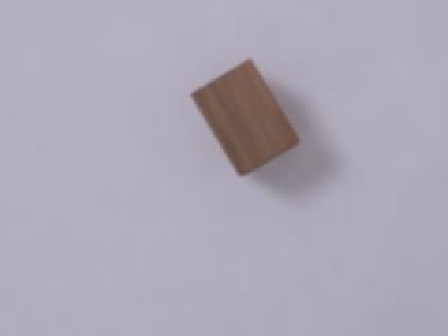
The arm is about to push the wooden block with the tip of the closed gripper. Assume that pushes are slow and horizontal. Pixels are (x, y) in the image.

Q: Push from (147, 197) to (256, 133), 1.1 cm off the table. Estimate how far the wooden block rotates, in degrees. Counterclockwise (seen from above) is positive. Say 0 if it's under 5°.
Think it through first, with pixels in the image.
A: In the image, it goes mostly right.
The center of mass is at (248, 120).
The push's line passes below the center of mass.
Pushing right, below the center of mass, turns it counterclockwise.
Answer: 59
